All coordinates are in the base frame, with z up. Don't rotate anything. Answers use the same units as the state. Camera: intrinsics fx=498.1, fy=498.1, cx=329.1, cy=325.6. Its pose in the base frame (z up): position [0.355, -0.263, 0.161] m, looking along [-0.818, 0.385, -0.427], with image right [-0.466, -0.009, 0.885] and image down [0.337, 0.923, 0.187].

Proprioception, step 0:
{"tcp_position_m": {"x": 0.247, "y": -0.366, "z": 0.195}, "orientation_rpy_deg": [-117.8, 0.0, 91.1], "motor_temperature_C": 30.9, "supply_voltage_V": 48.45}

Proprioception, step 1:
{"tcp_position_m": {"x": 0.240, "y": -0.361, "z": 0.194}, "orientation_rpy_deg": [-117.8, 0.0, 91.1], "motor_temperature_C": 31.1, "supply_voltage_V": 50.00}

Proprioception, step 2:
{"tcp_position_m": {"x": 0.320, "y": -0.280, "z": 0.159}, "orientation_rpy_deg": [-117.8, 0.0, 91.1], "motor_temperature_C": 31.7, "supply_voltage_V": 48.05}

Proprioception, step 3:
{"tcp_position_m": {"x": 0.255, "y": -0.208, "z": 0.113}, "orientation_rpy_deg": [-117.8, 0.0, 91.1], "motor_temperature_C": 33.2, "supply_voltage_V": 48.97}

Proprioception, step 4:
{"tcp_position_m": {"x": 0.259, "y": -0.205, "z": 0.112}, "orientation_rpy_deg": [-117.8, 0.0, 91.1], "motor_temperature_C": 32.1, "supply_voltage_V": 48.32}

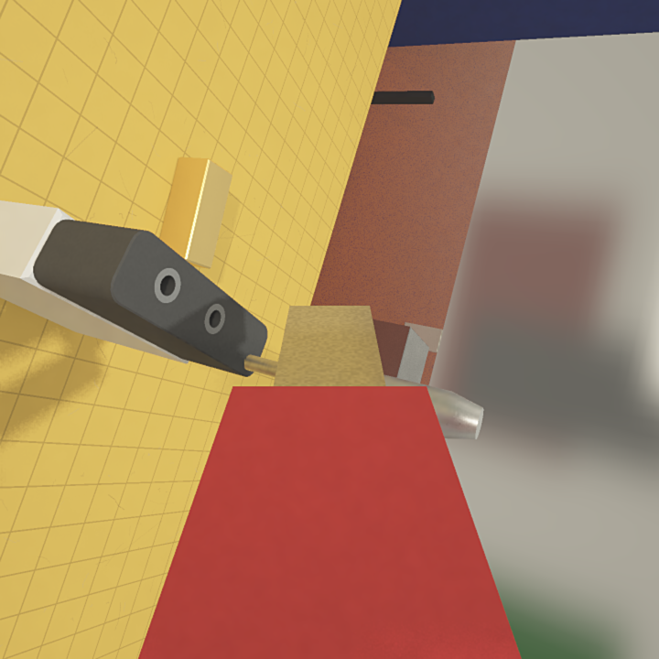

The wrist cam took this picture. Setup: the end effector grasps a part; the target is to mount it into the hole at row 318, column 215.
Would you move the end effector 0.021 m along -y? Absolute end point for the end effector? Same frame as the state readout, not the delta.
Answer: {"x": 0.259, "y": -0.226, "z": 0.112}

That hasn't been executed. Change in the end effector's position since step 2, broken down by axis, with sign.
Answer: {"x": -0.061, "y": 0.075, "z": -0.047}

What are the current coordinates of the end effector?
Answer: {"x": 0.259, "y": -0.205, "z": 0.112}

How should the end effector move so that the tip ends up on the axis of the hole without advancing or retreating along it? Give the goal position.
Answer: {"x": 0.259, "y": -0.215, "z": 0.112}
